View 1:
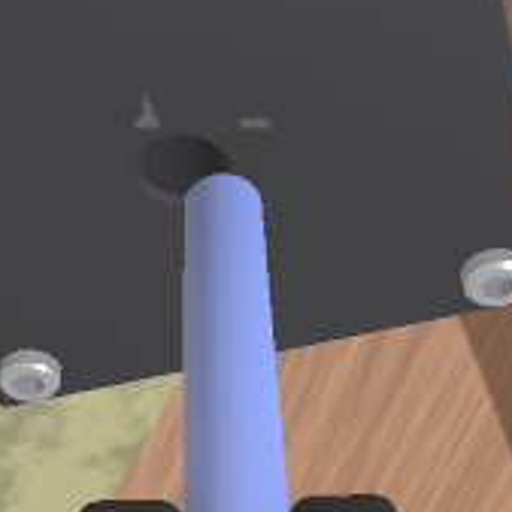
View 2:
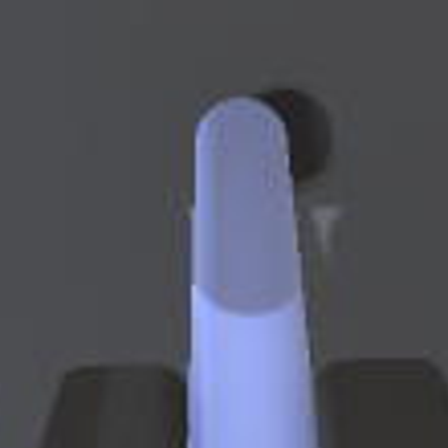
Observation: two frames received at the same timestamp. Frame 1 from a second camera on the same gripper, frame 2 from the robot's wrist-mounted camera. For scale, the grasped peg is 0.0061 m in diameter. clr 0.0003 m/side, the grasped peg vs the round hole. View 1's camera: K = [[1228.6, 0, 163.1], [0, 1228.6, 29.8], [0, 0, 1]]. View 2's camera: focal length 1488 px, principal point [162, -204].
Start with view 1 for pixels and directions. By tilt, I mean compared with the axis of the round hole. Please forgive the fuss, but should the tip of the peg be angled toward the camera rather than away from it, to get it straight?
Yes
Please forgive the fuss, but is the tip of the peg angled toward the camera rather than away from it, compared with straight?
No
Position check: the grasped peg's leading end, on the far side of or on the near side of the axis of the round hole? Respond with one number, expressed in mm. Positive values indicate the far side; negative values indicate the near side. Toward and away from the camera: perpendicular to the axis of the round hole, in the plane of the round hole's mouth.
1
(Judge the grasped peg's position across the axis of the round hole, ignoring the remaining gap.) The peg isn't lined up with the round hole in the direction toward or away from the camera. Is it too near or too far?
Too far
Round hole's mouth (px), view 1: [182, 171]
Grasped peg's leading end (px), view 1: [222, 205]
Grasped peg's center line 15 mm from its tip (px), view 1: [228, 337]
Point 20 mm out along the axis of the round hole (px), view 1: [183, 380]
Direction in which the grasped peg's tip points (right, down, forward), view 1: [0.02, -0.47, 0.88]
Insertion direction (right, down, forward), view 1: [0.01, -0.62, 0.79]
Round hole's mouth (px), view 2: [286, 139]
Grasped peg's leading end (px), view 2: [241, 140]
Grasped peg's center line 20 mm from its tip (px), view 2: [247, 306]
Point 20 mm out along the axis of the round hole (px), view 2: [301, 240]
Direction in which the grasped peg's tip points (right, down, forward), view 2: [0.03, -0.23, 0.97]
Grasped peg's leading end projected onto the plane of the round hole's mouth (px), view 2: [240, 127]
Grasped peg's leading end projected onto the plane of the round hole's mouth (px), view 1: [221, 178]
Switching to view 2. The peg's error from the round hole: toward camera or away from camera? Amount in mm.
Toward camera, 1 mm.
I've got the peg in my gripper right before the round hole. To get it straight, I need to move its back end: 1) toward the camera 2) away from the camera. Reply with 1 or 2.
1
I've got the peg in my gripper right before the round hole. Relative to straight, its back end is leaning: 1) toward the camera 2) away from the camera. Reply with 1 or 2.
2
